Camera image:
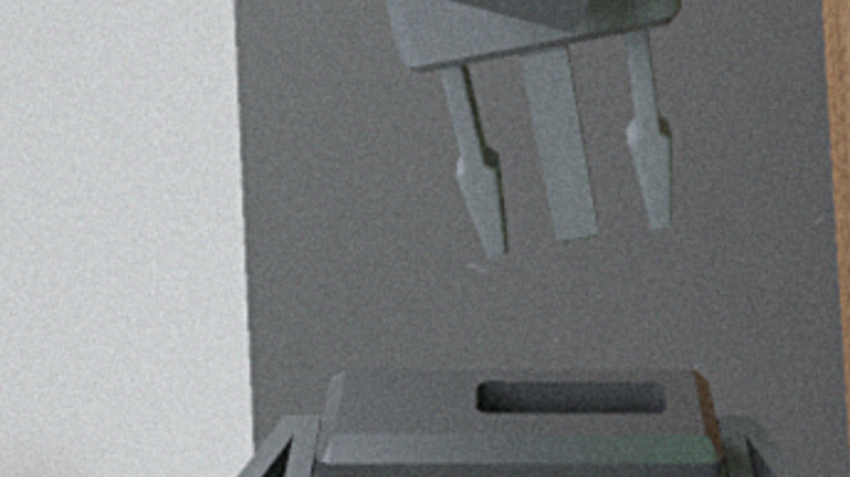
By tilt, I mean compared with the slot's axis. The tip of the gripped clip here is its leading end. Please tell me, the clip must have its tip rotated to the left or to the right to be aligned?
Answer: To the left.

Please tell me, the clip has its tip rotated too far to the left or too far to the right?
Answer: Too far to the right.

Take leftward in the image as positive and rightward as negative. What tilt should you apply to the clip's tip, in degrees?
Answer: 11°

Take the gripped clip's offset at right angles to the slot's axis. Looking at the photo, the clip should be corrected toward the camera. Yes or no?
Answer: No

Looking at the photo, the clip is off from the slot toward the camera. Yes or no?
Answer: Yes

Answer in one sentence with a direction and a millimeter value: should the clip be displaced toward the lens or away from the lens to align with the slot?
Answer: It should be displaced 2.5 mm away from the lens.
